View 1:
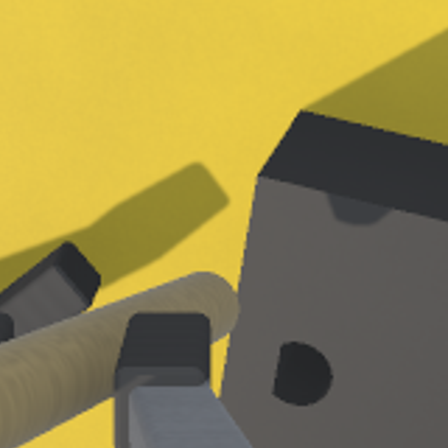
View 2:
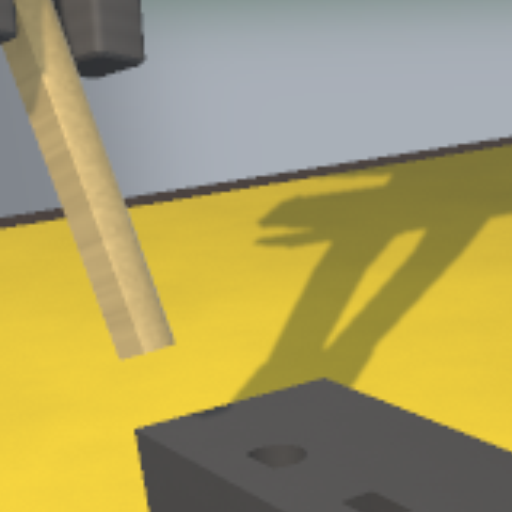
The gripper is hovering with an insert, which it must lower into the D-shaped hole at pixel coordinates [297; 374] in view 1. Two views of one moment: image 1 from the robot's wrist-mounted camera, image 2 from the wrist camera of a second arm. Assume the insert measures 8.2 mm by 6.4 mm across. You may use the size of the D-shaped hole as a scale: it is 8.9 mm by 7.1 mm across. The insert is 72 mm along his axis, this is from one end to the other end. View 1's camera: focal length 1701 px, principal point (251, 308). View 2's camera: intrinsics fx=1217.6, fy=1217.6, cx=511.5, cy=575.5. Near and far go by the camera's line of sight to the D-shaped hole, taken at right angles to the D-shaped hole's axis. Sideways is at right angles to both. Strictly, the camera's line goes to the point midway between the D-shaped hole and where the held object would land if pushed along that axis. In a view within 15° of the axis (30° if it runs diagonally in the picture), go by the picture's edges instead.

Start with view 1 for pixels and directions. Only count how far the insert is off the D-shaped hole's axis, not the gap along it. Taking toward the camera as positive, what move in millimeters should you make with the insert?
-10 mm

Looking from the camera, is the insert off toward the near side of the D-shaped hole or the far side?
Near side

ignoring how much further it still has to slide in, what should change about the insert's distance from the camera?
make it farther

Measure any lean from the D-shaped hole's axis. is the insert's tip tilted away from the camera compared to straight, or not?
yes

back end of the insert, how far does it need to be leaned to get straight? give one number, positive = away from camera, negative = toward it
+16°

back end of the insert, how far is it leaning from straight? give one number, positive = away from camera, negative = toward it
-16°

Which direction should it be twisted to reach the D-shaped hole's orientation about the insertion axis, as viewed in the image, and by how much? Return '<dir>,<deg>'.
clockwise,9

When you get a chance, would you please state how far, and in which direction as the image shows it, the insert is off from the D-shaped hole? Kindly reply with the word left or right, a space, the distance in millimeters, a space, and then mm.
left 13 mm

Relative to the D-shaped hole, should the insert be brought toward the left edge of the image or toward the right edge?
It should be brought toward the right edge.

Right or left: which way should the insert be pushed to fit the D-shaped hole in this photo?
It should be pushed to the right.

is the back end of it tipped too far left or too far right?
left

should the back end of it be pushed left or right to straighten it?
right

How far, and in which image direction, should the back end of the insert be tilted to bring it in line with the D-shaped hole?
8° to the right
